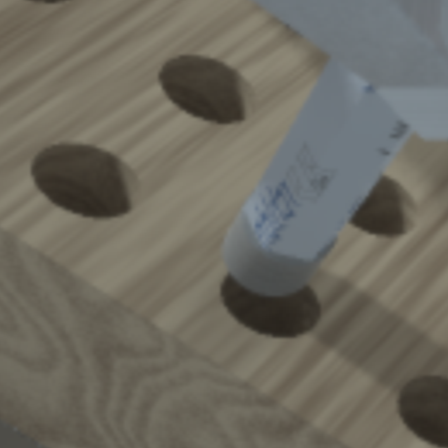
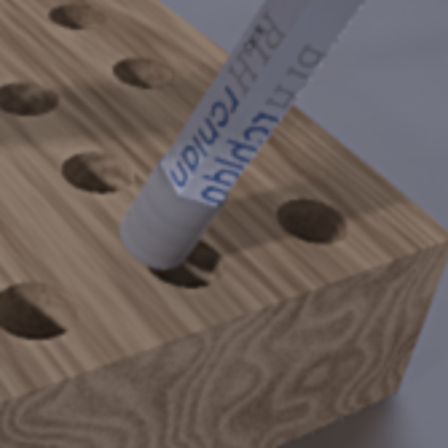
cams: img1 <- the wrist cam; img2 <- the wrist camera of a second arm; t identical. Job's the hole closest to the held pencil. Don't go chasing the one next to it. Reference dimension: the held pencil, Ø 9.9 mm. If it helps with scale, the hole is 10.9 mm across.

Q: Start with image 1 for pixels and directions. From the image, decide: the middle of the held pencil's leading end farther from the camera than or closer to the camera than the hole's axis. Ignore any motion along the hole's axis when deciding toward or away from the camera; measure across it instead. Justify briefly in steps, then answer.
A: Image 1: leading end at [267, 258], hole at [271, 300]
Image 2: leading end at [150, 243], hole at [184, 261]
Let g be the gap along the axis, d the offset away from image 1's camera, and s the offset to the right in image 1
s ≈ -2.2 mm
In image 1 it looks 4.4 mm out along the axis: 0.65 g + 0.76 d + 0.01 s = 4.4
In image 2 it looks -4.9 mm across the axis (right is positive): -0.83 d + 0.55 s = -4.9
Solving: g = 1.6 mm, d = 4.4 mm
Answer: Farther
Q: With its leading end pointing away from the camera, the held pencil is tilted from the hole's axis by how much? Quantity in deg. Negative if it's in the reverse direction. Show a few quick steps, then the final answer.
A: Leading end at [267, 258]
30 mm back along its center line: [324, 171]
If it were straight, that would be at [342, 91]
The difference has a component of 67.4 px closer to the camera
At about 6.51 px/mm, that's 67.4 / 6.51 = 10.4 mm
Its rear end leans asin(10.4 / 30) = 20° that way, so its leading end points farther from the camera
Answer: 20
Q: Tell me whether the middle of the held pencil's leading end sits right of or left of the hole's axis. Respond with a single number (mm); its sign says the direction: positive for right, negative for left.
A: -2.2
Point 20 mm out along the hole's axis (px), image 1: [320, 195]
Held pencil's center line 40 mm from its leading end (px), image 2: [298, 26]
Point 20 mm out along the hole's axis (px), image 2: [207, 135]
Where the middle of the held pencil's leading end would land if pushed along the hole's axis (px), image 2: [149, 252]
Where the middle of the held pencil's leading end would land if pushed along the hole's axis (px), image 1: [264, 266]
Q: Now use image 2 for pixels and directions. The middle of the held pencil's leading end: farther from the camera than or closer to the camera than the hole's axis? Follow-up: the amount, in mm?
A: Farther, 0.8 mm
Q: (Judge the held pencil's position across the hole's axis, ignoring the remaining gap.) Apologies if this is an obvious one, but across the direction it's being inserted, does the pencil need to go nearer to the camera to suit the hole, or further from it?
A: nearer
